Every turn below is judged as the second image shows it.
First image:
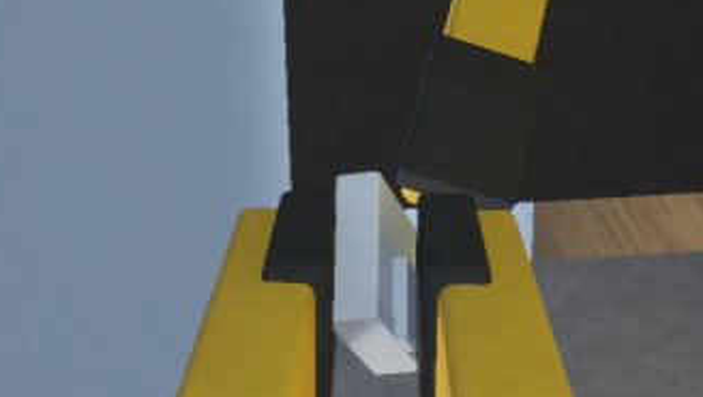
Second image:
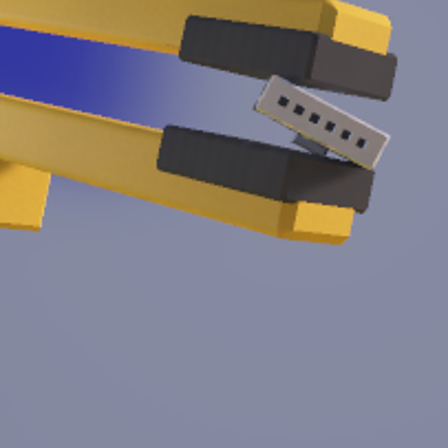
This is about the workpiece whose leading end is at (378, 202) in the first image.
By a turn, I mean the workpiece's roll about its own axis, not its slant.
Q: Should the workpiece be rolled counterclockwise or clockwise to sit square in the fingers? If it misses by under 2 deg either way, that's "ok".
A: Counterclockwise

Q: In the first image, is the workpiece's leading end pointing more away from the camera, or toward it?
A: Away
